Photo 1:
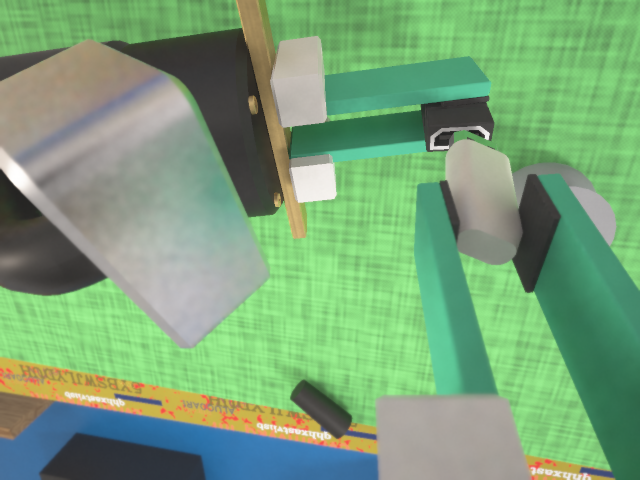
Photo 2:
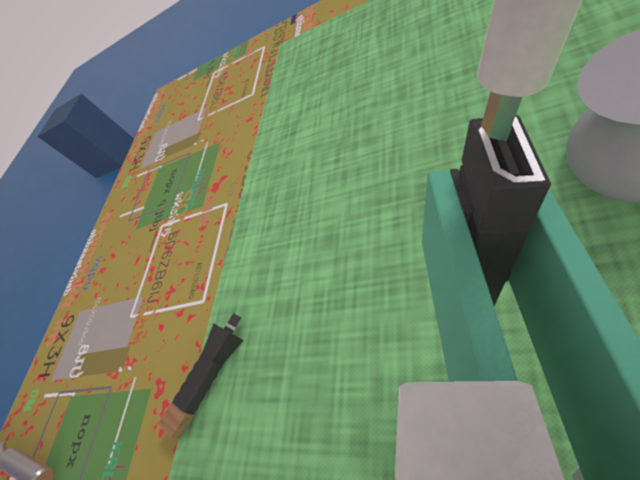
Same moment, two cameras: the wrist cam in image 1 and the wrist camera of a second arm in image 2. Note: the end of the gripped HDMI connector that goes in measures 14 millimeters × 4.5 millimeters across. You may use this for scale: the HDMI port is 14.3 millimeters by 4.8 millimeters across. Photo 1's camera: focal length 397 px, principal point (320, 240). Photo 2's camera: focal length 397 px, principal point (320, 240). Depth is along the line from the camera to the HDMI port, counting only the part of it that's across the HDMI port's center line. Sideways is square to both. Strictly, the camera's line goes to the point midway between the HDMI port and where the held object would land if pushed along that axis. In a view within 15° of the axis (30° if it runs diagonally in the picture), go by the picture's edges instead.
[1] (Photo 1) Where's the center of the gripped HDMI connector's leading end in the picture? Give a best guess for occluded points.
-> (475, 142)
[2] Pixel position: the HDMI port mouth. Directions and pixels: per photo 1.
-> (459, 138)
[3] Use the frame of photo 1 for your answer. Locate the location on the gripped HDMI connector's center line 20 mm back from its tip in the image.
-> (479, 183)
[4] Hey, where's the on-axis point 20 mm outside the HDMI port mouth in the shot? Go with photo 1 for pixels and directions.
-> (469, 177)
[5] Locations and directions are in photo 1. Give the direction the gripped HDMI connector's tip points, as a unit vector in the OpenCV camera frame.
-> [0.23, -0.68, 0.69]
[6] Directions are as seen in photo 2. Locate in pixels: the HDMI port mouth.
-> (507, 147)
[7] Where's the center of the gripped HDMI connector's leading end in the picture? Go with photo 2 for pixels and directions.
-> (501, 110)
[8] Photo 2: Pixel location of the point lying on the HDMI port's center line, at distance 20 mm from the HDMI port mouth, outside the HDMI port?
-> (545, 27)
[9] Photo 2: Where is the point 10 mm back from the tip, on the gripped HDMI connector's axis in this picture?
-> (519, 55)
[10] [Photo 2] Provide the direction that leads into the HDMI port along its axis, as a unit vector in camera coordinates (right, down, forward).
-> [0.12, 0.61, 0.78]
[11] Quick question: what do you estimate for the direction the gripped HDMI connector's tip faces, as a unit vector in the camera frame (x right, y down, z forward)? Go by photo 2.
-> [0.13, 0.52, 0.84]
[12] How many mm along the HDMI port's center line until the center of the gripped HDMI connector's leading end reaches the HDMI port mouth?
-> 5 mm
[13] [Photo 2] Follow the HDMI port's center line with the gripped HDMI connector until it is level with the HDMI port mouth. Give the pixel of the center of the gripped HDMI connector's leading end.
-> (495, 135)
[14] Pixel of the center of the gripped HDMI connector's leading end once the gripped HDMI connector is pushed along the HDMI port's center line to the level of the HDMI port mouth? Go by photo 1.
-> (472, 133)
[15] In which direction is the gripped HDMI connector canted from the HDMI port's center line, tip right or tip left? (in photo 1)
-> Right
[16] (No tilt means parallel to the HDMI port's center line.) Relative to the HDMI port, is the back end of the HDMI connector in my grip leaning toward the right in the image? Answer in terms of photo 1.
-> No
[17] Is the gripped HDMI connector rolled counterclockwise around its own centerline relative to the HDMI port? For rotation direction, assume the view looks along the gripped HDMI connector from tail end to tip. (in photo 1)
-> No
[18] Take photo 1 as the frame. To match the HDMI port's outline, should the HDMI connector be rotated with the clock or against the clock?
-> against
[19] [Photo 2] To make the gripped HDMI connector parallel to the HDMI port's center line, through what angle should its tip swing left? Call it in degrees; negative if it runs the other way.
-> -2
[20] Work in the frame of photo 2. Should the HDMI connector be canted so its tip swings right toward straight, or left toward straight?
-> Right
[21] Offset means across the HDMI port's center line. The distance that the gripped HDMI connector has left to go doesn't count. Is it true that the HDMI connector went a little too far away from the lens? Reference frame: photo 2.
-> Yes
